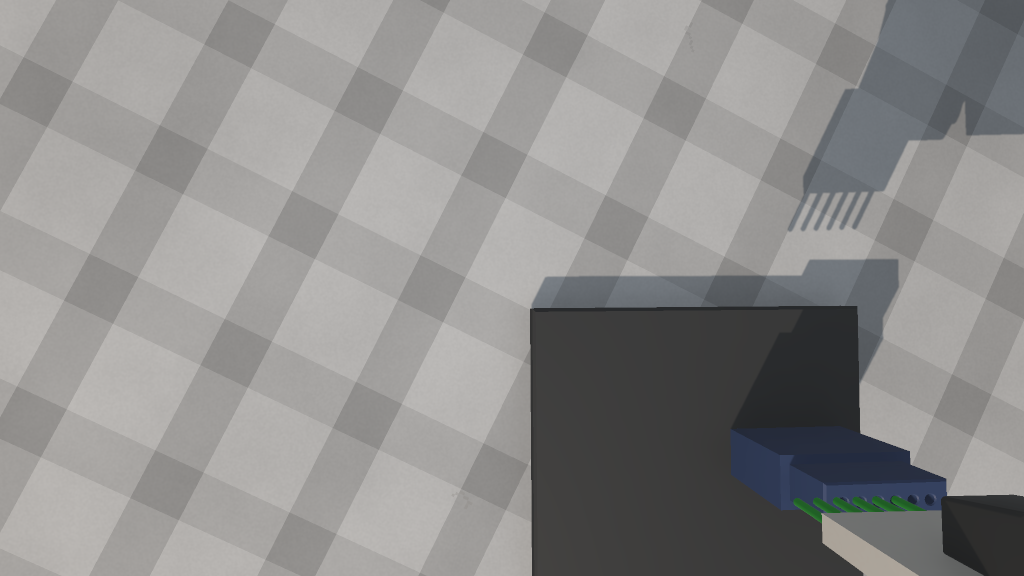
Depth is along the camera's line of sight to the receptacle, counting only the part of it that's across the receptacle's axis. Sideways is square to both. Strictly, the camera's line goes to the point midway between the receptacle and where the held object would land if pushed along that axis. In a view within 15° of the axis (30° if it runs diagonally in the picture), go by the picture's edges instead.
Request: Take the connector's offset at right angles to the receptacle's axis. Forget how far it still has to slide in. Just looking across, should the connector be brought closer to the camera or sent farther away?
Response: farther away

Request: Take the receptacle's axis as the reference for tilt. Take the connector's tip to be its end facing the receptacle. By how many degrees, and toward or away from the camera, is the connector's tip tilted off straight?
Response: 2 degrees, away from the camera.
